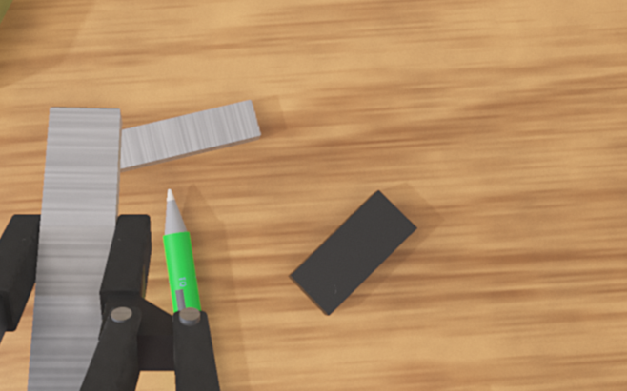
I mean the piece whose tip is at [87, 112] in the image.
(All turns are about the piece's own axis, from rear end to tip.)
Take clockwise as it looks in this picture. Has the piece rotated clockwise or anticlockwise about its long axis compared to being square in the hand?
Clockwise

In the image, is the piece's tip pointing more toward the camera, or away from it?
Away
